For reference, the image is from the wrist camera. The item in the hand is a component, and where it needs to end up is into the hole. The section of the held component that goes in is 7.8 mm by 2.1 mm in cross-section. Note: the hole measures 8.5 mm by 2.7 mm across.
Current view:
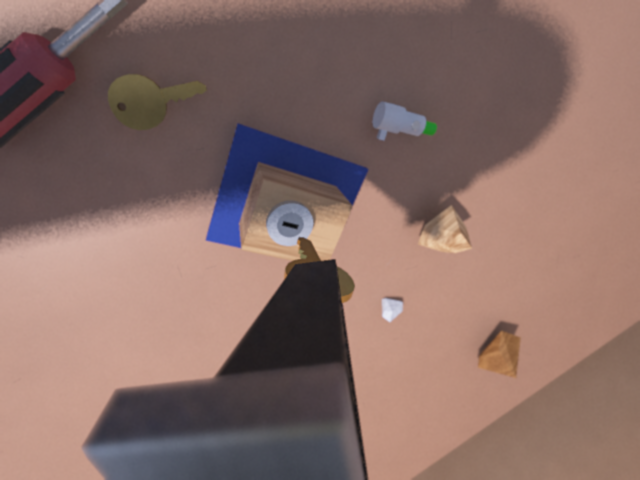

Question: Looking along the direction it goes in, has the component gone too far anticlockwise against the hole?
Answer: Yes
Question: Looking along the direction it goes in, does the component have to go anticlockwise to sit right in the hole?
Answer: No
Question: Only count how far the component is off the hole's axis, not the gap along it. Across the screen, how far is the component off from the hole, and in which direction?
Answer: 2.1 mm to the right
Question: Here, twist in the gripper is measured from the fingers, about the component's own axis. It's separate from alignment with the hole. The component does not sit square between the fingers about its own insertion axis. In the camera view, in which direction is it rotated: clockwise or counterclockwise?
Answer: Clockwise
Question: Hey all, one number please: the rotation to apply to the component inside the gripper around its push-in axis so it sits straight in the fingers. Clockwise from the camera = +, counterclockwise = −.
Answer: -24°
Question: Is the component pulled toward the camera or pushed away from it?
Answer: pulled
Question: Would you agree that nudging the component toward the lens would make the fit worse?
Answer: Yes
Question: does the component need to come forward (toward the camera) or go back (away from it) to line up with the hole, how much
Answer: back, 3.9 mm
